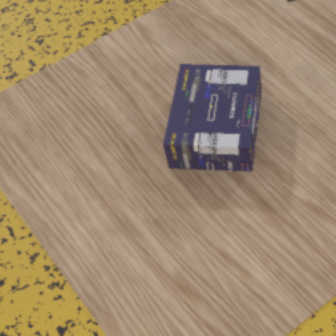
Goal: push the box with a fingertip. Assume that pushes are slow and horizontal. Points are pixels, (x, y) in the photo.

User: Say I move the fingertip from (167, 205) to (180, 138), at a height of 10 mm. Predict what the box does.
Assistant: It slides, and turns clockwise by about 20° (seen from above).
